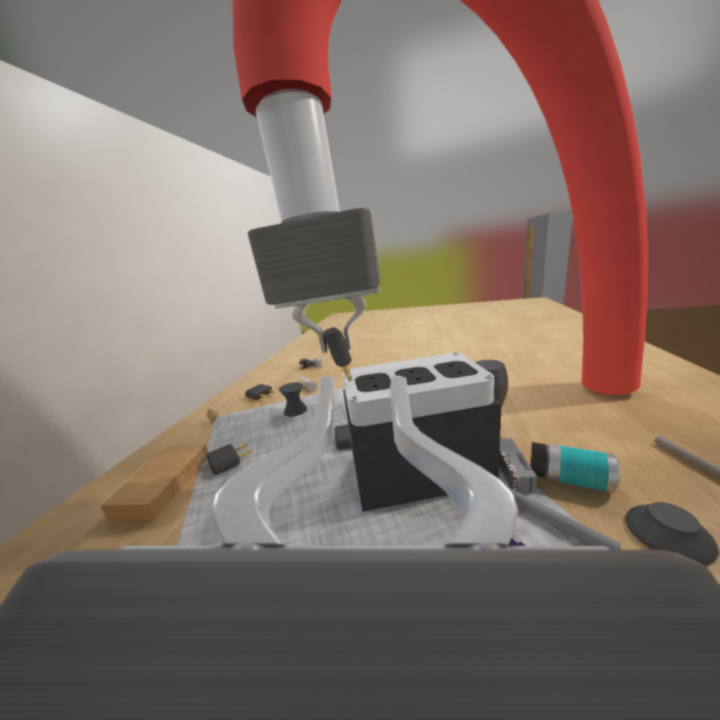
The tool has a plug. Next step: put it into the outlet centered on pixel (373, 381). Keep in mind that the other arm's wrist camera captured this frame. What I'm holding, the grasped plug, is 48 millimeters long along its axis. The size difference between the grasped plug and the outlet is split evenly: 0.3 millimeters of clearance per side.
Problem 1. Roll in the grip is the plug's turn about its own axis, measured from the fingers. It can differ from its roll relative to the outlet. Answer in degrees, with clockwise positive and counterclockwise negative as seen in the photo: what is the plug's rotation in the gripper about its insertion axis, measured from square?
-18°
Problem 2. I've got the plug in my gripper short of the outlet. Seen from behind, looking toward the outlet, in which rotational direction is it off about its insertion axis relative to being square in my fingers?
Counter-clockwise
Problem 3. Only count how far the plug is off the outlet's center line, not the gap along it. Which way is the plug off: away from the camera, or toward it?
away
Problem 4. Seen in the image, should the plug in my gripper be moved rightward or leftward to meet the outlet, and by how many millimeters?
Rightward, 21.9 mm
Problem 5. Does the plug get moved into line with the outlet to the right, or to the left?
right
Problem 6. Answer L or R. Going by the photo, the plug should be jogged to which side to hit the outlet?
R
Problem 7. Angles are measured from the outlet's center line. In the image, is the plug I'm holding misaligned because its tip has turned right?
Yes
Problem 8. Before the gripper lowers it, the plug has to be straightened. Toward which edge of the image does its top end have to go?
Right
